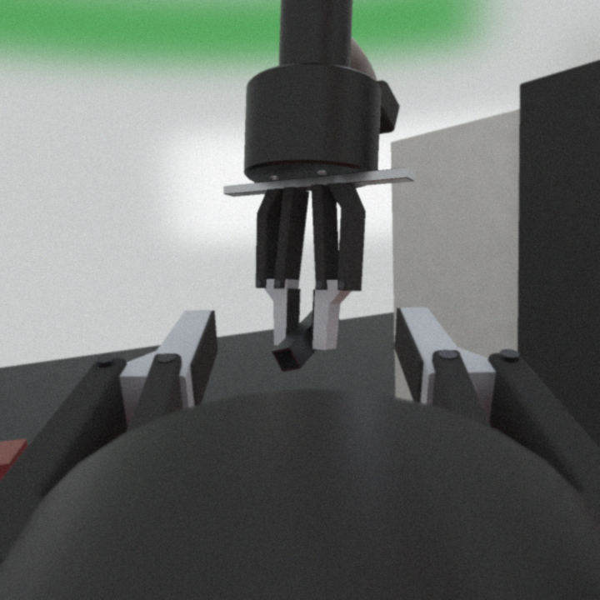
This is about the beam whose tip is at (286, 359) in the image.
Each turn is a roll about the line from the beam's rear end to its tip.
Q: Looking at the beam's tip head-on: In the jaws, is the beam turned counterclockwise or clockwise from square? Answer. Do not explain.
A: counterclockwise
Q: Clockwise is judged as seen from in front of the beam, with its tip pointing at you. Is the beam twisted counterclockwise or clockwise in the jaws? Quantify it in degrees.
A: counterclockwise, 16 degrees
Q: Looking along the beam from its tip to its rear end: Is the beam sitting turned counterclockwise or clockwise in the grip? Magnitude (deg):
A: counterclockwise, 16 degrees
